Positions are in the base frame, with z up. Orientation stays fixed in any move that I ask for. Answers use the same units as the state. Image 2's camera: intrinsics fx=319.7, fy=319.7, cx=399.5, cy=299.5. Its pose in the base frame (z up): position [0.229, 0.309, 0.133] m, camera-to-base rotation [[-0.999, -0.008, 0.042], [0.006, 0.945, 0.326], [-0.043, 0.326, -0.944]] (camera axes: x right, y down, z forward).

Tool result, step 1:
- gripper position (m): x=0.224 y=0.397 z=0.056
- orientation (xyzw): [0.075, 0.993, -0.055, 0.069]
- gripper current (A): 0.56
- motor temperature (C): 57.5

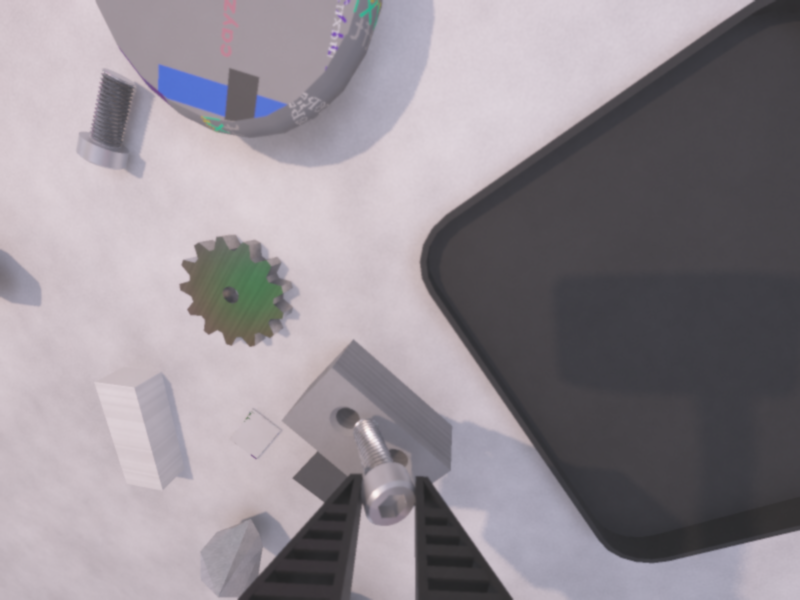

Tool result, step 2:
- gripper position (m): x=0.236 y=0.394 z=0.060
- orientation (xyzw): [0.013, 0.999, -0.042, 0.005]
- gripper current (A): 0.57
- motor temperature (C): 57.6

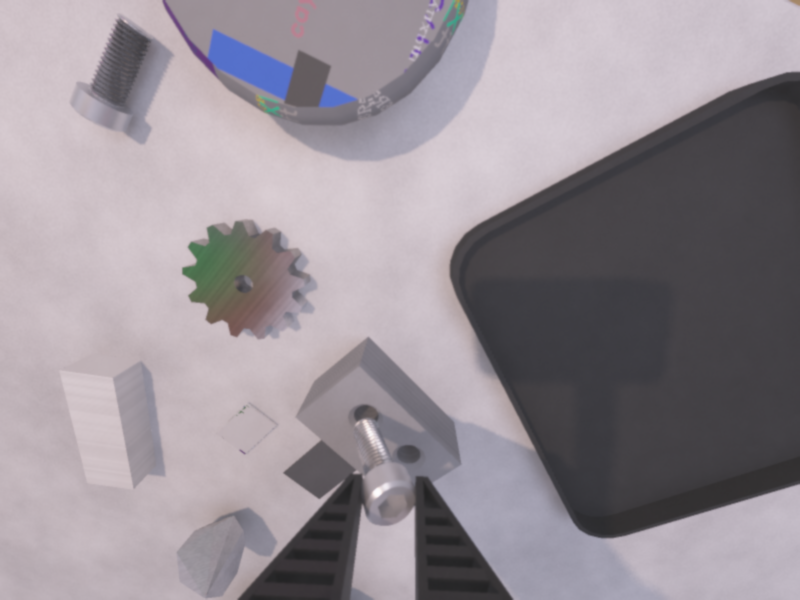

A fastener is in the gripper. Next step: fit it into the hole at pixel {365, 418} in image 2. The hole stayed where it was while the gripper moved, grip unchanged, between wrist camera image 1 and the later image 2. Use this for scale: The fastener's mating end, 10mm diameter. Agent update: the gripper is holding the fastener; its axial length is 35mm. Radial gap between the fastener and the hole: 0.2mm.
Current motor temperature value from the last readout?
57.6 C
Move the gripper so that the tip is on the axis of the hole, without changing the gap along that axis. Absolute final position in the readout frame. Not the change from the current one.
x=0.237 y=0.396 z=0.060
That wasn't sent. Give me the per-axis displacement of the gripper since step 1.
x=0.012 y=-0.003 z=0.004
